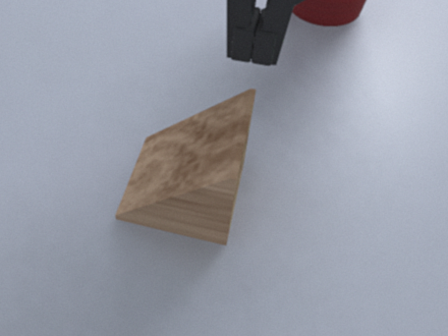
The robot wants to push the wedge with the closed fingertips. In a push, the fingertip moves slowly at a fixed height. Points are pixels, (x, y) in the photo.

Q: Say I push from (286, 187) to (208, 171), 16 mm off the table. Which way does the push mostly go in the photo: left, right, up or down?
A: left

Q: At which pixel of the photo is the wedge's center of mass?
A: (199, 170)

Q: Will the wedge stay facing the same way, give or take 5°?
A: Yes.
